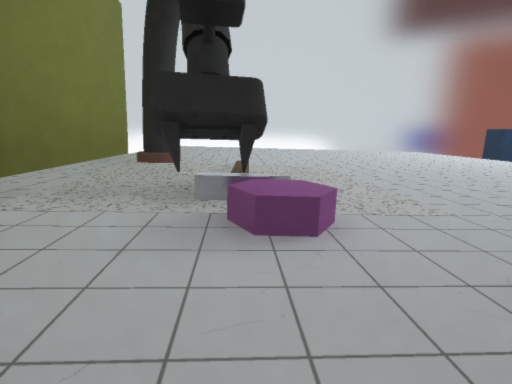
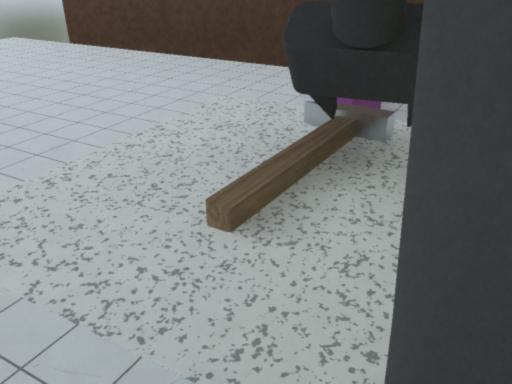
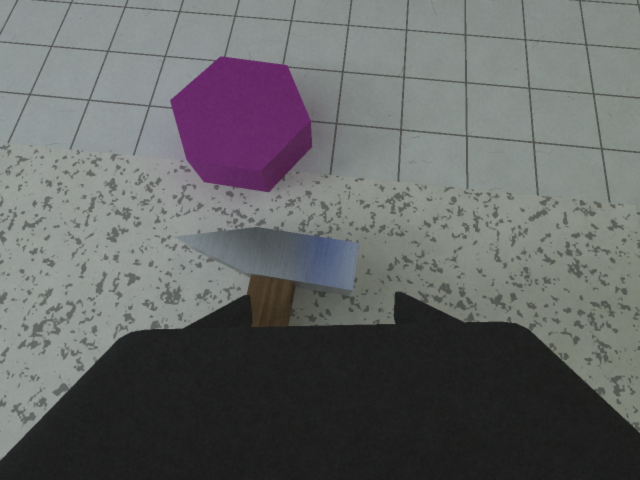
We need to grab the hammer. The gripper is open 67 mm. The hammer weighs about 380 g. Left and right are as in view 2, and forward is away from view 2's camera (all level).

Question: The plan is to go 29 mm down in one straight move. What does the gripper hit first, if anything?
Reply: The hammer
